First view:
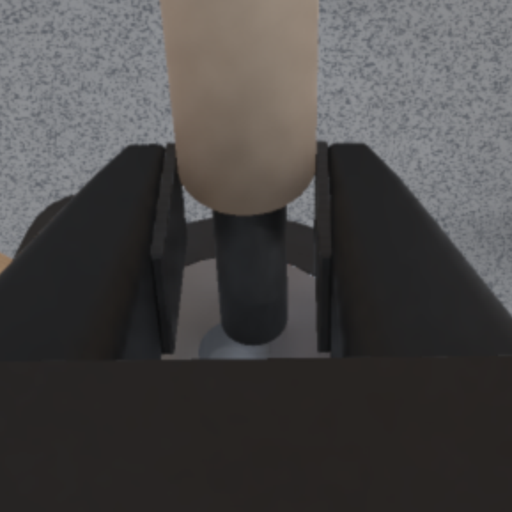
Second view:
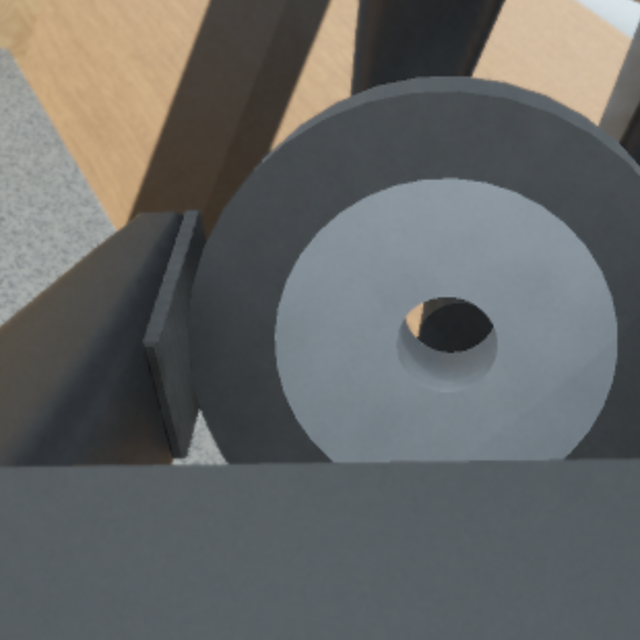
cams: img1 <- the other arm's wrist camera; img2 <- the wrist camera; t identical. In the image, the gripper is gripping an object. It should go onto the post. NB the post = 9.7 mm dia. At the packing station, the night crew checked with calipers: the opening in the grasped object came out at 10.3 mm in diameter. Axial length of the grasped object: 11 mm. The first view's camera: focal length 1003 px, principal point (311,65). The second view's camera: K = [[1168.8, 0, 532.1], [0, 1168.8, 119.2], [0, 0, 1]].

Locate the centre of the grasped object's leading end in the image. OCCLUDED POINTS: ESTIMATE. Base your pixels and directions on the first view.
(234,350)

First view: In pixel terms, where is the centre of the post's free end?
(254,317)

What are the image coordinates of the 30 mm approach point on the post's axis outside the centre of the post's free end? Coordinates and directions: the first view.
(259,429)

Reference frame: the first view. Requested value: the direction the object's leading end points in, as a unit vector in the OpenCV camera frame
[0.01, -0.77, -0.64]

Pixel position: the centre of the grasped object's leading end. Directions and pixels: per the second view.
(451,308)

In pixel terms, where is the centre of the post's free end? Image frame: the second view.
(459,343)

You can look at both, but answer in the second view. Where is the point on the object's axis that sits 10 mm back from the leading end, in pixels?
(447,343)

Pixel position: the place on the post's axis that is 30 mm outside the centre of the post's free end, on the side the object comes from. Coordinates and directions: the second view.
(448,472)

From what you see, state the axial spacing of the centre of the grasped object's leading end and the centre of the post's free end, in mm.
2

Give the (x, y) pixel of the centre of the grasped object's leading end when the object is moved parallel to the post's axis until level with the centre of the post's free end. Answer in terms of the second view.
(452,302)

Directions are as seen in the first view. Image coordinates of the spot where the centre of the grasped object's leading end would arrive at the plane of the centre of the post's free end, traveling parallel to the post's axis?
(234,341)

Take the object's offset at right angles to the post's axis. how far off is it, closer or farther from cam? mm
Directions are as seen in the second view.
closer, 5 mm

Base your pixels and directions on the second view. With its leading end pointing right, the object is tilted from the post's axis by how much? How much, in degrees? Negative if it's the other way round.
0

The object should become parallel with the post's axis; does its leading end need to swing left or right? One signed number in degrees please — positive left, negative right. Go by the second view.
0

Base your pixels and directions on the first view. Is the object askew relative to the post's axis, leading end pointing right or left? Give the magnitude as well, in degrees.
0 degrees

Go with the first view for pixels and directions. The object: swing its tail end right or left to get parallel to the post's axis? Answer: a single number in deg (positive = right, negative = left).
0
